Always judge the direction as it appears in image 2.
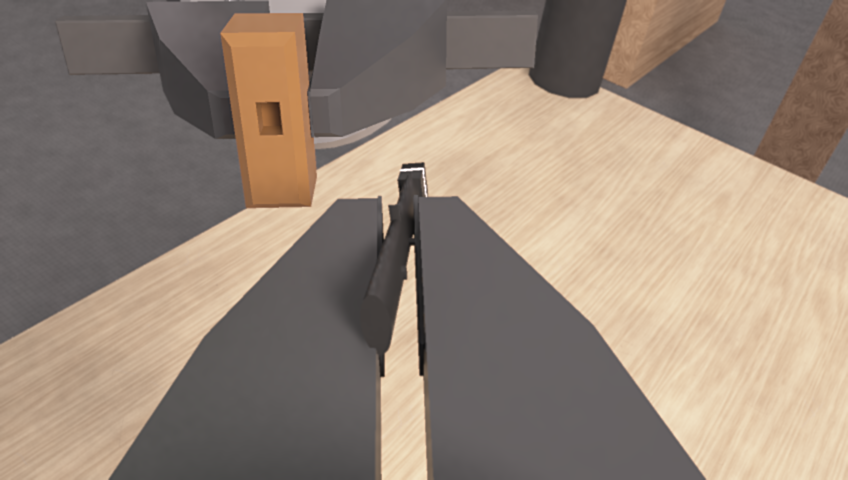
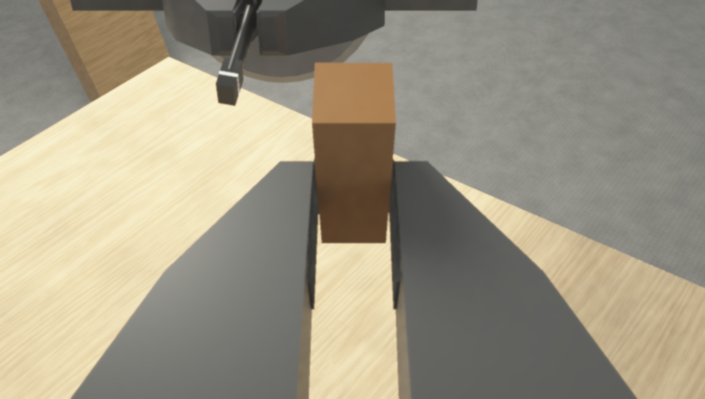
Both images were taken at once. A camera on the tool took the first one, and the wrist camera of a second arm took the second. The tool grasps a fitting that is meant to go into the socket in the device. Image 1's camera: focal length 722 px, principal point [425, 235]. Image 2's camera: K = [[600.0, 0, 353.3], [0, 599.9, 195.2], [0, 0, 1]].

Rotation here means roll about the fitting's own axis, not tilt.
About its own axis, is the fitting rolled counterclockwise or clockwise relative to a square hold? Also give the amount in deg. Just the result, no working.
Clockwise, 6 degrees
